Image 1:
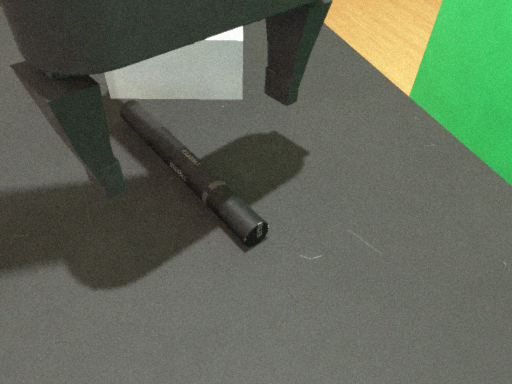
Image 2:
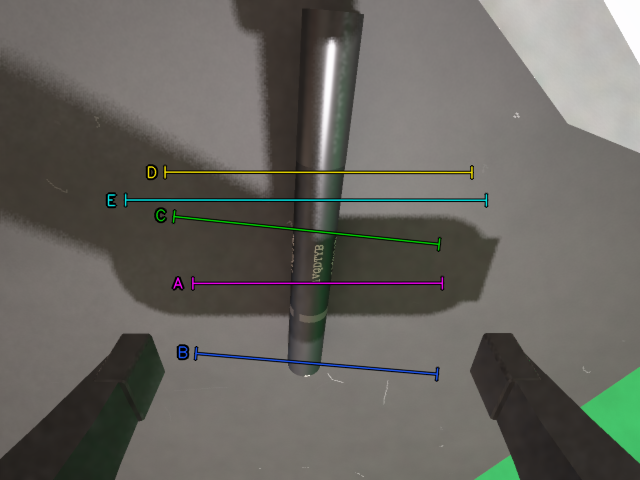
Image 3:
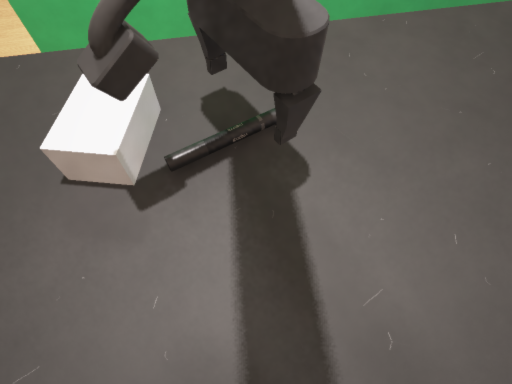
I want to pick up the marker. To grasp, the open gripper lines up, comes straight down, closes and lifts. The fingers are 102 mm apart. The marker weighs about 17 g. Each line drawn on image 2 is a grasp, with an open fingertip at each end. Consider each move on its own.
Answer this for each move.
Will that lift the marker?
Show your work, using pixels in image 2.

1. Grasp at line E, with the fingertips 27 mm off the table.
Open fingertips: [125, 200] and [486, 200]
Way in: clear.
Between the pads: nothing. They close 11 mm short of it.
Answer: No

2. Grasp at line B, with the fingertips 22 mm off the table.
Open fingertips: [196, 353] and [437, 374]
Way in: clear.
Between the pads: nothing. They close 6 mm short of it.
Answer: No
